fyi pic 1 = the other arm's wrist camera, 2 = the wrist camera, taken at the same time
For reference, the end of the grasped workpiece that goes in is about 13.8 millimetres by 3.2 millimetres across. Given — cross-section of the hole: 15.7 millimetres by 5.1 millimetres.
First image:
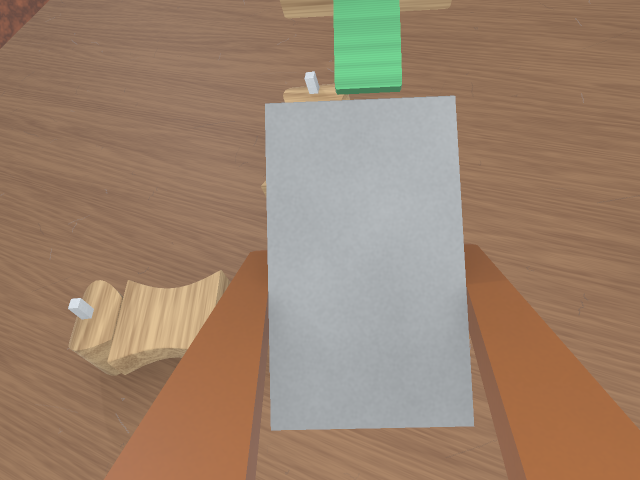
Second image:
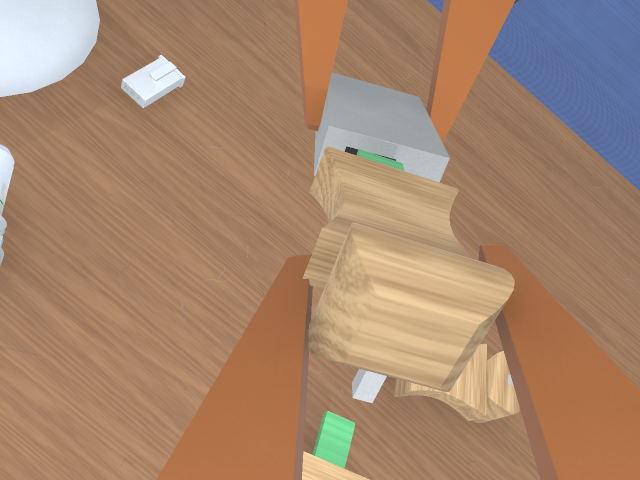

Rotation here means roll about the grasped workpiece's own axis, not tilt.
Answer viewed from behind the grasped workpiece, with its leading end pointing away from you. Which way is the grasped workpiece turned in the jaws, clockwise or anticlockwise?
Clockwise
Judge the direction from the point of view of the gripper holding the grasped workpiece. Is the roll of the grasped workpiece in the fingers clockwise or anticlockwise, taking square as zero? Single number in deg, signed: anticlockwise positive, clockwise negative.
-24
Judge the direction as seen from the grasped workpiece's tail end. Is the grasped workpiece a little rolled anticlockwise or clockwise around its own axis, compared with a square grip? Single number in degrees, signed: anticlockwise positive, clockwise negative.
-24
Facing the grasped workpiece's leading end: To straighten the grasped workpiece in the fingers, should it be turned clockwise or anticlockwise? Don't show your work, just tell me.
Clockwise
